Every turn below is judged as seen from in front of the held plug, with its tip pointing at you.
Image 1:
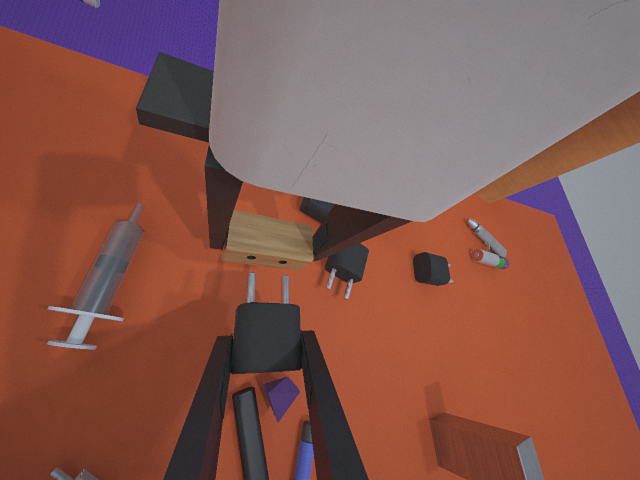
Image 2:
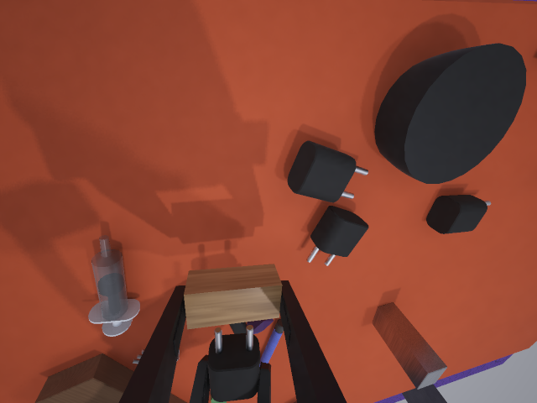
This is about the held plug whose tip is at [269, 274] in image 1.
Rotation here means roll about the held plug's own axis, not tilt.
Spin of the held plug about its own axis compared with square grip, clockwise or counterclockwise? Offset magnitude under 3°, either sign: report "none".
Counterclockwise
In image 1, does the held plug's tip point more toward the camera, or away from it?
Away
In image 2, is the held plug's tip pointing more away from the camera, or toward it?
Toward
